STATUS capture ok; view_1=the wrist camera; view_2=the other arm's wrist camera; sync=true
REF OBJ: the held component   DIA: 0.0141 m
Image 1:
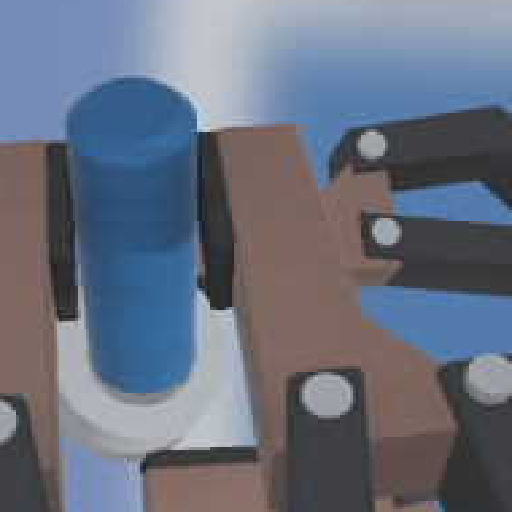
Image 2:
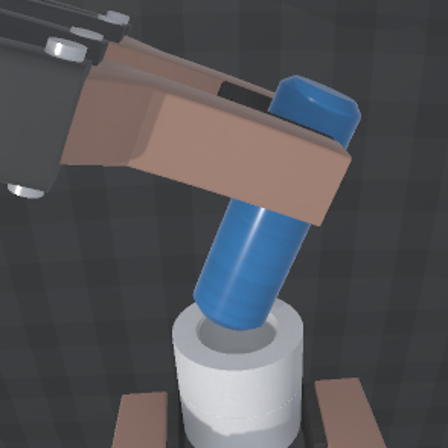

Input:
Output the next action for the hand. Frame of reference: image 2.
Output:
Tilt the held component's rear end 24° left and 7° towards the camera, pivoting on its tip. Shift the held component 1.9 mm right. Then guide it straight in.
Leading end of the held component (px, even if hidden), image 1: x=142, y=358
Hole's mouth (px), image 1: x=140, y=350
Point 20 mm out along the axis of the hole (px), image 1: x=156, y=311
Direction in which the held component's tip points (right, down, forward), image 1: [0.00, 0.77, 0.64]
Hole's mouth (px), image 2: x=237, y=327
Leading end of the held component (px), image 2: x=226, y=314
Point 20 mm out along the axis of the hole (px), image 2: x=232, y=232
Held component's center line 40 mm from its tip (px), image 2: x=316, y=109
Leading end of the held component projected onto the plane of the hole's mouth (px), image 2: x=227, y=328
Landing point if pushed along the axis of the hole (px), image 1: x=140, y=363
